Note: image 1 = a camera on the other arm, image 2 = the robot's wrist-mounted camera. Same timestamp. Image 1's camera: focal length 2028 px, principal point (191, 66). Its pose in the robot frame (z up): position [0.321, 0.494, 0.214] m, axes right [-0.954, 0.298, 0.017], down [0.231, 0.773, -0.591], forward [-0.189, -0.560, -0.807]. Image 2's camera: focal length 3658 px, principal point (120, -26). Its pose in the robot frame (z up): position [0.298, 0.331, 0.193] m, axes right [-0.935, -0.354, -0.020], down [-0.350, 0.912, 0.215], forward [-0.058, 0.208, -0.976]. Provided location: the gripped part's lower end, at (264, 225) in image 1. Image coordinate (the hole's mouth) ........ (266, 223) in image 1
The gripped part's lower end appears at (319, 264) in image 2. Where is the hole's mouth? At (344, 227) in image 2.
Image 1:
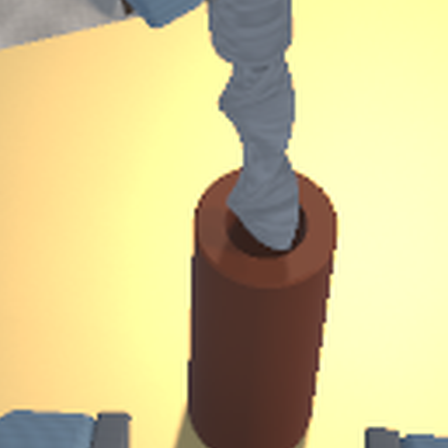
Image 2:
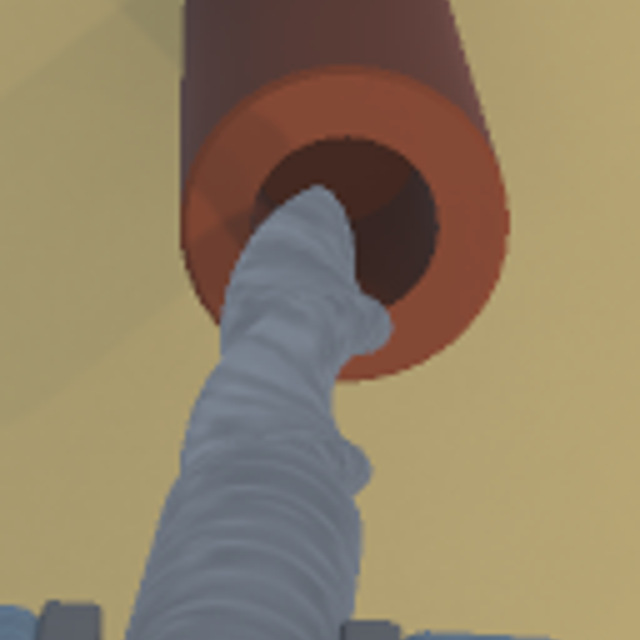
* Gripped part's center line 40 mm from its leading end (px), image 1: (251, 28)
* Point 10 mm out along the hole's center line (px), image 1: (270, 176)
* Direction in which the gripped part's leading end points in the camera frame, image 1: [0.06, 0.55, 0.83]
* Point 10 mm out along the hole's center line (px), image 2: (352, 285)
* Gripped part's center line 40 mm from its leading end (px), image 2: (259, 544)
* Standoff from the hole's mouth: 2.5 mm
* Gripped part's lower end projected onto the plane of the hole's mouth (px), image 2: (317, 250)
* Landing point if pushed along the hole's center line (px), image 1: (263, 236)
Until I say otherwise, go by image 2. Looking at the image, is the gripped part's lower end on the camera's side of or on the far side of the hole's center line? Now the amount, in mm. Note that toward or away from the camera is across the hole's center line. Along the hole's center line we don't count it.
Far side, 1.0 mm
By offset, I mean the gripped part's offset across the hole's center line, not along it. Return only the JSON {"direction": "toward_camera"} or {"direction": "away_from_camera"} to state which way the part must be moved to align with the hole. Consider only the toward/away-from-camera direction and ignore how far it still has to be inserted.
{"direction": "toward_camera"}
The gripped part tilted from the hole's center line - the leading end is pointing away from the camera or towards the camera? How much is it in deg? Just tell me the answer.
Away, 1°
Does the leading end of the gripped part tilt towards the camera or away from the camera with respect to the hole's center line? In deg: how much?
Away, 1°
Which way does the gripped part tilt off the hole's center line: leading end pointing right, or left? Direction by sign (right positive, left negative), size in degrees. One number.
5
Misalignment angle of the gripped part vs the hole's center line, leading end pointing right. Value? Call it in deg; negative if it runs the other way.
5
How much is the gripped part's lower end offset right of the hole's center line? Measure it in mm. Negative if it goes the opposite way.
-1.5
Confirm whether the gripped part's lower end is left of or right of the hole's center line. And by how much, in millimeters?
Left, 1.5 mm
